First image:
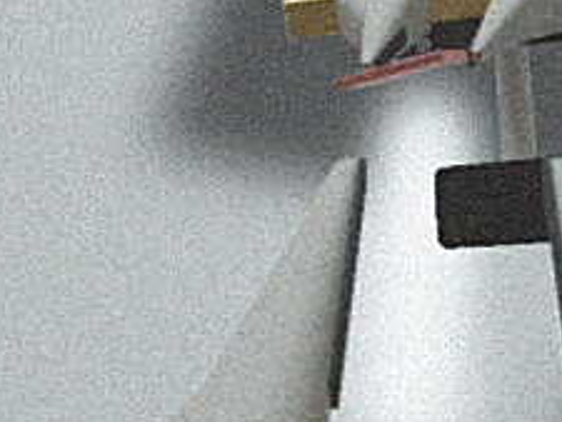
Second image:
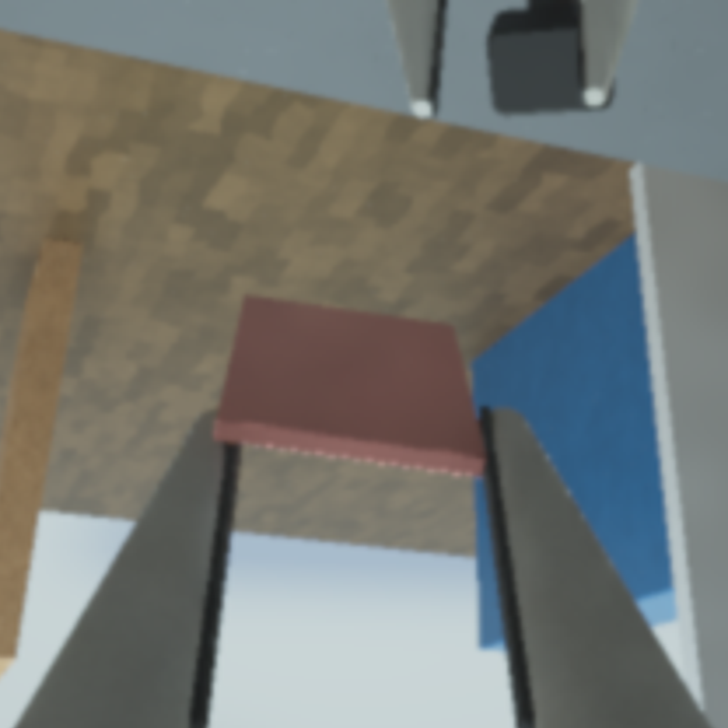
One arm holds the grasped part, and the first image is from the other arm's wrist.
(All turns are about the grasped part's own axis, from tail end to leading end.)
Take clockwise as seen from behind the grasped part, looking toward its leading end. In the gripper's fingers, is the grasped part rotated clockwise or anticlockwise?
Clockwise
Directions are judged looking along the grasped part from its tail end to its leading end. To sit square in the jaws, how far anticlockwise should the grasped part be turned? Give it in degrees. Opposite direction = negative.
9
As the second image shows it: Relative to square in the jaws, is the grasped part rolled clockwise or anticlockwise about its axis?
Clockwise
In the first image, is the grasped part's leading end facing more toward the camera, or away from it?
Toward
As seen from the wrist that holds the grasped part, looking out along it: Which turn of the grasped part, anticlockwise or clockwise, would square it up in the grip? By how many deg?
9 deg anticlockwise
